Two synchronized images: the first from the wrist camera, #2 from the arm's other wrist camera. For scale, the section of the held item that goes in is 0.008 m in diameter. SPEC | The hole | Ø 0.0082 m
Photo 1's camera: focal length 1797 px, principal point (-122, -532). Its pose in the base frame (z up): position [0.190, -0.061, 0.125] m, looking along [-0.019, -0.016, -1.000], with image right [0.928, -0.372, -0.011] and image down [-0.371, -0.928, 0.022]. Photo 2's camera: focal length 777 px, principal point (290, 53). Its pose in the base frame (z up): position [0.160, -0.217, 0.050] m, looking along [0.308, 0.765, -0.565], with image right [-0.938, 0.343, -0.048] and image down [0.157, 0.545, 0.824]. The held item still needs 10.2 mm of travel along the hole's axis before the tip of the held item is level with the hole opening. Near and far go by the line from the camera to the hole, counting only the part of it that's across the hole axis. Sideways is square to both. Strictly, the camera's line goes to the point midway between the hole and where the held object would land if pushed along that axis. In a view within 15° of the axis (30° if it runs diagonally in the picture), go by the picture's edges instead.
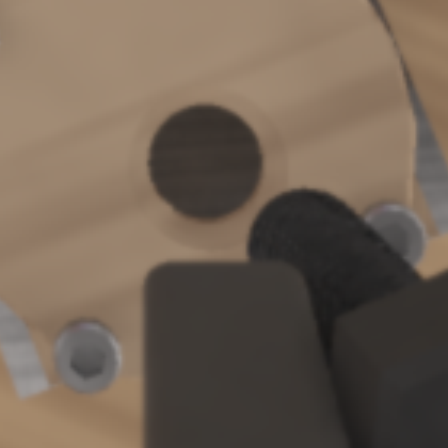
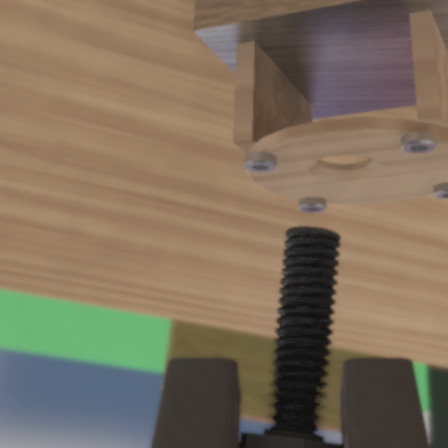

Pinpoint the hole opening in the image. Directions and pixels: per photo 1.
(207, 167)
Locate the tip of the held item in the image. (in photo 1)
(304, 248)
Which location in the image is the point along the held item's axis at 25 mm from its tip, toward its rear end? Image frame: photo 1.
(444, 404)
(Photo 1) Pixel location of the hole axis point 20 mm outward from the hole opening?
(248, 261)
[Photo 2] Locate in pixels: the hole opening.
(345, 168)
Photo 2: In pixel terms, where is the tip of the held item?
(313, 233)
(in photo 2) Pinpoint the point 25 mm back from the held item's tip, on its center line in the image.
(294, 432)
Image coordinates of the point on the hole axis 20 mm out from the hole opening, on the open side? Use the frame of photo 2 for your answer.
(350, 309)
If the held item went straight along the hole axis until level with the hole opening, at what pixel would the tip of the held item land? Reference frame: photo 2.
(312, 163)
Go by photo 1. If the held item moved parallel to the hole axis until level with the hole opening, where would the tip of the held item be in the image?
(279, 201)
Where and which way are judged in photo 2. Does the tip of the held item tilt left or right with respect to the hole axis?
Right
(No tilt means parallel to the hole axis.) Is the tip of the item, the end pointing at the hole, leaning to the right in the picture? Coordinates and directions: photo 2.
Yes
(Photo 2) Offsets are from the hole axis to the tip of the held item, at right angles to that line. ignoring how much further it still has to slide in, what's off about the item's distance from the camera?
it's too close
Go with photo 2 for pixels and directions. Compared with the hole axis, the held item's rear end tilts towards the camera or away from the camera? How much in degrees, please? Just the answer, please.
0 degrees
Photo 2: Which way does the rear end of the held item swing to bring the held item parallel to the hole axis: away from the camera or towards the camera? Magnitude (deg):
0 degrees
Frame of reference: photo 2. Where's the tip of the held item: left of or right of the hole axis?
Left
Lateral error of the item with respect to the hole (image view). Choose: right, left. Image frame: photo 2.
Left
